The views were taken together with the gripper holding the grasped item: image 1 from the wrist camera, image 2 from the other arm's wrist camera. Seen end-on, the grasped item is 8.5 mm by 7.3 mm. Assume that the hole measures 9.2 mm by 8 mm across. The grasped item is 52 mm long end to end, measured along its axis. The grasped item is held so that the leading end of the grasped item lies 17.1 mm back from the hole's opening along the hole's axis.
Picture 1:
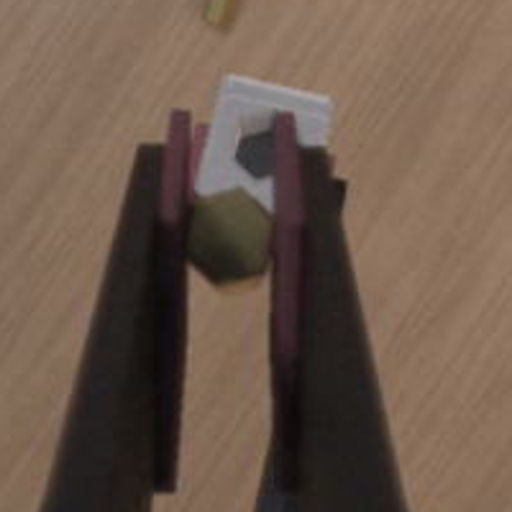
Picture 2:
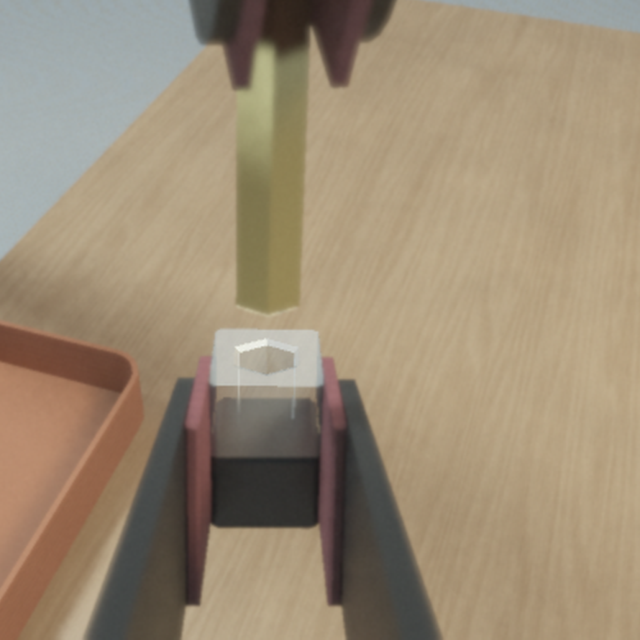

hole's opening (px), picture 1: (265, 145)
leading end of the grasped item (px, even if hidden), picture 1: (233, 263)
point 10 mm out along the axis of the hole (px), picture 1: (267, 128)
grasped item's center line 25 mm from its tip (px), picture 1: (231, 252)
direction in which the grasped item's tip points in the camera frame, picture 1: [-0.02, 0.25, 0.97]
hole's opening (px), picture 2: (266, 356)
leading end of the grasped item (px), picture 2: (267, 300)
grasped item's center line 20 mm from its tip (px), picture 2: (271, 139)
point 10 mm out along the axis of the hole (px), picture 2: (267, 291)
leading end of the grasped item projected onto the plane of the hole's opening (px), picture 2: (266, 425)
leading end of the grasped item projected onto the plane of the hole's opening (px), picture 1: (232, 281)

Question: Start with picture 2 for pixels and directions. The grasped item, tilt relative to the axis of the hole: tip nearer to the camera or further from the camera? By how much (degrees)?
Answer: further, 5°

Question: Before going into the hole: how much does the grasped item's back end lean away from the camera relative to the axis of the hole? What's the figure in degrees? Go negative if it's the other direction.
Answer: -5

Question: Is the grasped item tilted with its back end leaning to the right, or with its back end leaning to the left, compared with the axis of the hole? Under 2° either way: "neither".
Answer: neither

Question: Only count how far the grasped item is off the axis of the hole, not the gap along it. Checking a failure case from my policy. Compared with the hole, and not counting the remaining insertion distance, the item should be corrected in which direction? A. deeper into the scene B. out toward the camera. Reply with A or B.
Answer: A
